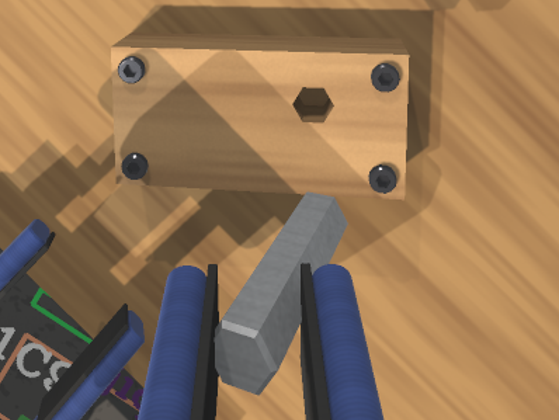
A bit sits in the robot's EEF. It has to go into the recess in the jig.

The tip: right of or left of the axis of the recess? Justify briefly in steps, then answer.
Tip at [321, 215], recess at [313, 105]
Gap along the axis ≈ 42.1 mm
Pushed straight in, it lands at [322, 121]
Its miss has a component of 9.9 px right
Scale that way ≈ 4.14 px/mm
Offset = 9.9 / 4.14 = 2.4 mm
Final answer: Right
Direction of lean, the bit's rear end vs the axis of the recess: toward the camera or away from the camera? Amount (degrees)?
0°
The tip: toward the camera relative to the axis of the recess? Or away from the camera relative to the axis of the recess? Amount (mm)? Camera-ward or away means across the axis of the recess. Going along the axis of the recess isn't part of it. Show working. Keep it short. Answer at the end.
Tip at [321, 215], recess at [313, 105]
Gap along the axis ≈ 42.1 mm
Pushed straight in, it lands at [322, 121]
Its miss has a component of 15.4 px away from the camera
Scale that way ≈ 3.94 px/mm
Offset = 15.4 / 3.94 = 3.9 mm
Final answer: Away, 3.9 mm
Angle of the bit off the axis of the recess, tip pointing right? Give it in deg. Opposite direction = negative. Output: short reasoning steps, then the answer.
Tip at [321, 215]
30 mm back along its center line: [251, 338]
If it were straight, that would be at [319, 352]
The difference has a component of 69.6 px left
At about 8.24 px/mm, that's 69.6 / 8.24 = 8.4 mm
Its rear end leans asin(8.4 / 30) = 16° that way, so its tip points right
Final answer: 16
